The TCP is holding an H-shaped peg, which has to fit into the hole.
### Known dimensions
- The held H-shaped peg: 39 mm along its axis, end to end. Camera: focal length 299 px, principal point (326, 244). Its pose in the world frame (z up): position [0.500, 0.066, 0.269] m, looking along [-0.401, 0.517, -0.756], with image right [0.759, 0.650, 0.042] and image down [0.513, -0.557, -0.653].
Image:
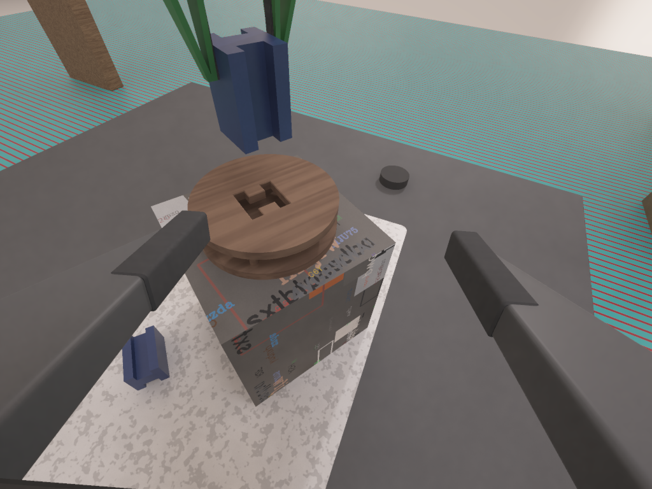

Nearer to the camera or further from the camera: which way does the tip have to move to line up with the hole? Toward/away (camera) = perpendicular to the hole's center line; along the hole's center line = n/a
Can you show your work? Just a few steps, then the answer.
Tip at (256, 134), hole at (261, 198)
Gap along the axis ≈ 44.5 mm
Pushed straight in, it lands at (266, 204)
Its miss has a component of 6.3 px nearer to the camera
Scale that way ≈ 1.11 px/mm
Offset = 6.3 / 1.11 = 5.7 mm
Final answer: Further
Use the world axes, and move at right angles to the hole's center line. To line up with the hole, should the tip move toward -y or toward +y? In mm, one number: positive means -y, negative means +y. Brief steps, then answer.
Move to the right ≈ -2.2 mm, along [0.59, 0.81, 0.00]
Move further from the camera ≈ 5.7 mm, along [-0.81, 0.59, 0.00]
y: -2.2 × 0.81 + 5.7 × 0.59 = 1.6 mm
Final answer: -1.6
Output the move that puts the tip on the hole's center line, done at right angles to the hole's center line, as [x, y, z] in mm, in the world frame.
[-5.9, 1.6, 0.0]
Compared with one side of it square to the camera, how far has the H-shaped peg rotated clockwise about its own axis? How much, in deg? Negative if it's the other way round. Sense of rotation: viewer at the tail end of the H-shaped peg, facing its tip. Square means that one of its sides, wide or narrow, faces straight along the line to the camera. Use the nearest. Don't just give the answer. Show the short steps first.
Across its tip, its midline runs from (232, 142) to (278, 127)
Square to the camera, that would run from (229, 136) to (281, 132)
So it's rolled about 26° anticlockwise
Final answer: -26
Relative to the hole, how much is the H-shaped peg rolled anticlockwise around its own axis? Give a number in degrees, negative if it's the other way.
3
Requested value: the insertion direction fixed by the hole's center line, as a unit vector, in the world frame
[0.00, 0.00, -1.00]
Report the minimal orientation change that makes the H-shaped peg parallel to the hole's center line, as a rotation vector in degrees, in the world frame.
[0, 0, 0]
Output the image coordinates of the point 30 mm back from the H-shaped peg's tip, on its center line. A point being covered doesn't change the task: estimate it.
(246, 64)
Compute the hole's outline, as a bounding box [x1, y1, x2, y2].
[235, 182, 288, 217]
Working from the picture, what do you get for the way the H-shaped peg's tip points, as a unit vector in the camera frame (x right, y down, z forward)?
[-0.04, 0.65, 0.76]
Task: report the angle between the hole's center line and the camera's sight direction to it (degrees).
50°
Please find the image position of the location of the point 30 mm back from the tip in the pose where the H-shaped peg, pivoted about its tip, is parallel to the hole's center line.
(246, 64)
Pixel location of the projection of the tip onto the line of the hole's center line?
(250, 128)
